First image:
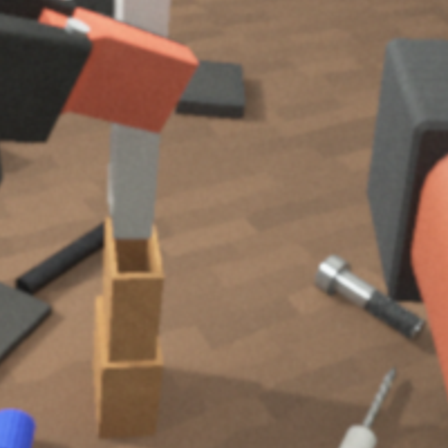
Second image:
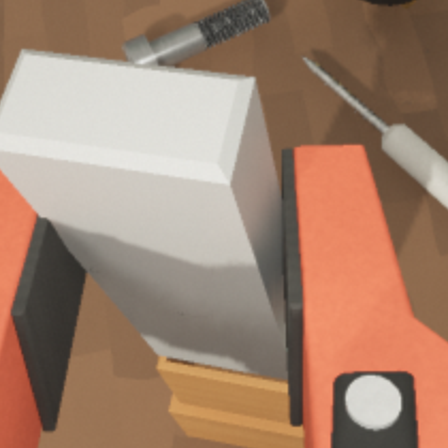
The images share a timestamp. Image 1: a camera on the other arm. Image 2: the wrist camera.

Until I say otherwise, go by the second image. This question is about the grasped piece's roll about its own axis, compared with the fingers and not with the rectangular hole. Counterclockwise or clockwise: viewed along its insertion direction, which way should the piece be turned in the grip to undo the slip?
It should be turned counterclockwise in the grip.

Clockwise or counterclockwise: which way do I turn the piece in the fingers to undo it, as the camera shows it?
counterclockwise

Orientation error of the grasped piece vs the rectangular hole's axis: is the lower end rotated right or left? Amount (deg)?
3.3° right

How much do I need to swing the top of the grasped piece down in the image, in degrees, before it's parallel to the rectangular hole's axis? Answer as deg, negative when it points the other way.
0.6

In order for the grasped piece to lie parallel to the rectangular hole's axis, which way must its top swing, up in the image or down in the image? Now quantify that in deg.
0.6° down

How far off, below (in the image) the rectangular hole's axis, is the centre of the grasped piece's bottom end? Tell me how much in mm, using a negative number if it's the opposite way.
2.0

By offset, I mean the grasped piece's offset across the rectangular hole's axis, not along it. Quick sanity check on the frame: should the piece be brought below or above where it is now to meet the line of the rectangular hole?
Above

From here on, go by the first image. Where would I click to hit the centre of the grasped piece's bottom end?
(129, 216)

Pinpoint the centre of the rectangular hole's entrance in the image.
(134, 245)

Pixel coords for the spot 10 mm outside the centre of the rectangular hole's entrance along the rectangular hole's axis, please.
(136, 218)

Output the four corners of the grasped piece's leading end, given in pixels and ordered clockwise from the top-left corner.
(112, 196), (141, 196), (147, 238), (116, 238)

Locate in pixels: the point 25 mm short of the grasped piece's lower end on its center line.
(133, 138)

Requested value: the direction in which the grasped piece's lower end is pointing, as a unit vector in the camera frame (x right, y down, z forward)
[-0.10, 0.84, 0.53]

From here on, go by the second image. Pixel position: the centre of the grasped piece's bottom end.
(234, 336)

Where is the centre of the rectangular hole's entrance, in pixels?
(238, 340)

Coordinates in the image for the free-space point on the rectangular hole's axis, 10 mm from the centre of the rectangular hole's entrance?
(234, 325)

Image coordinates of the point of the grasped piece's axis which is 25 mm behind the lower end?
(211, 292)

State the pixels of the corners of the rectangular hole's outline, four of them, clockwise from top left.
(180, 296), (309, 319), (300, 386), (165, 361)

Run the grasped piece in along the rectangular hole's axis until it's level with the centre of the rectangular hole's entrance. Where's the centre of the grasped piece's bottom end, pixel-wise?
(238, 351)

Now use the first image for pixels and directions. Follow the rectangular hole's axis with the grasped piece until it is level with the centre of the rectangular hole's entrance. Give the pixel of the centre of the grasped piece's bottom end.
(127, 246)

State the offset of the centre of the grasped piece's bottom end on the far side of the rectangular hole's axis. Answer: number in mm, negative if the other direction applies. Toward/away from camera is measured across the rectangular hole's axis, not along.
-0.7

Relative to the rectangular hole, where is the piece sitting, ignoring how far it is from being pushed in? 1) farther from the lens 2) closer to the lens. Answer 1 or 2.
2
